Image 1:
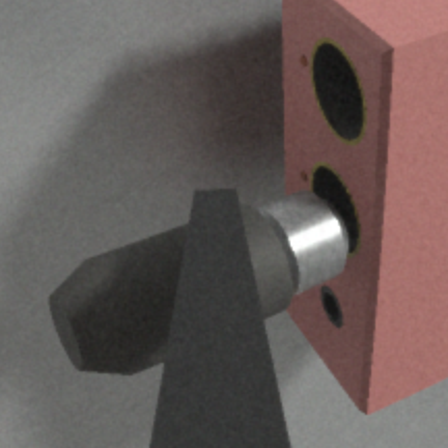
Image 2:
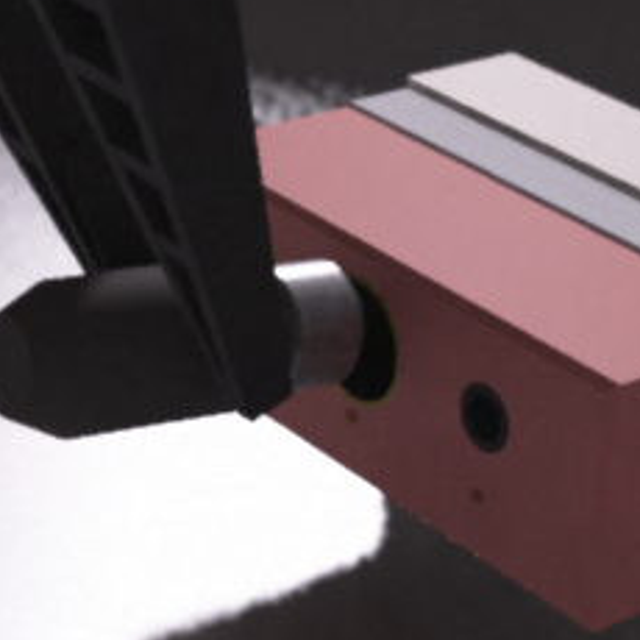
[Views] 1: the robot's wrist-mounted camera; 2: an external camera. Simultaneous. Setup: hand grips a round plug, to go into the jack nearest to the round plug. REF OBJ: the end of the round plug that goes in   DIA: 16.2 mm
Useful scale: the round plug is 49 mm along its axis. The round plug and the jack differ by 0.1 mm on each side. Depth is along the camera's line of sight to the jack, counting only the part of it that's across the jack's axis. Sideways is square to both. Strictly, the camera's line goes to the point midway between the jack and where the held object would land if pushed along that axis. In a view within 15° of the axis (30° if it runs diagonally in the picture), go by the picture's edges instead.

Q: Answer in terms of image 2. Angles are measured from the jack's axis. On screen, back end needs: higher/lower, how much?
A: Lower, 7°

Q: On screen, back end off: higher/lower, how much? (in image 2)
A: Higher, 7°

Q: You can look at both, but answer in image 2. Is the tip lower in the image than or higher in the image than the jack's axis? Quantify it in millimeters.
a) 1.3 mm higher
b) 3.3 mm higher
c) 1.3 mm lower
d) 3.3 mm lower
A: b

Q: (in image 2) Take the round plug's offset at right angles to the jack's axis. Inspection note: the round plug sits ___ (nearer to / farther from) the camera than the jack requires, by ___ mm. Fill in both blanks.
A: Nearer to, 2.1 mm
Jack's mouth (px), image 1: (334, 209)
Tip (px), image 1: (328, 229)
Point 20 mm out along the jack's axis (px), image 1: (231, 246)
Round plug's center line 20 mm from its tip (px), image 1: (228, 270)
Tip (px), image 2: (338, 320)
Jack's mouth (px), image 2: (357, 341)
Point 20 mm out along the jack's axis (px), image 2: (233, 378)
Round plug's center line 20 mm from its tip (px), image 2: (208, 338)
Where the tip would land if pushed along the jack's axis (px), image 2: (358, 313)
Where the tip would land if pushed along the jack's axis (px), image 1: (345, 222)
